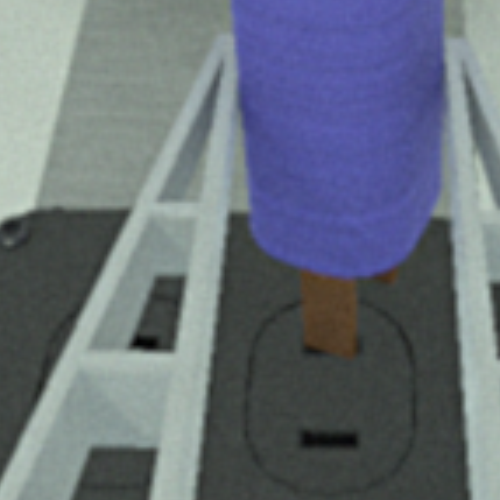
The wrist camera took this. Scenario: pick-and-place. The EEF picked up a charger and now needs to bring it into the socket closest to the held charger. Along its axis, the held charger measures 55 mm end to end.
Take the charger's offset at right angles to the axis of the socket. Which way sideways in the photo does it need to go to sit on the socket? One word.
left
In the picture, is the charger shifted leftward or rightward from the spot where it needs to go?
It's shifted rightward.
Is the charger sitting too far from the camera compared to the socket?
Yes
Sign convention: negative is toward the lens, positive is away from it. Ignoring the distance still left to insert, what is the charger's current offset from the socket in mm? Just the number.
4.2
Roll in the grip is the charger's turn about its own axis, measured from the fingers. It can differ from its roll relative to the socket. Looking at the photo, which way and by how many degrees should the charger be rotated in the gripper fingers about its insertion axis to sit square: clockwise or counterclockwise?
counterclockwise, 23°
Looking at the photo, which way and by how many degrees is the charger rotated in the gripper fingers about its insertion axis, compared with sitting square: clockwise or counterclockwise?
clockwise, 23°
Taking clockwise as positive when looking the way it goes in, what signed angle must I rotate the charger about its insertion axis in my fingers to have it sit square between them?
-23°
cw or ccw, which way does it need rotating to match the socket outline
ccw
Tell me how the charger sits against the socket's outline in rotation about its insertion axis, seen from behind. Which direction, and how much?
Clockwise, 22 degrees
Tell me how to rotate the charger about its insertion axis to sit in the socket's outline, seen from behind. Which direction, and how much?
Counterclockwise, 22 degrees
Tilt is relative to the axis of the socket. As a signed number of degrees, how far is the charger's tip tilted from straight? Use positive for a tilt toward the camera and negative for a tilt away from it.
+10°
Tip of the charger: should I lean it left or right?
Left.
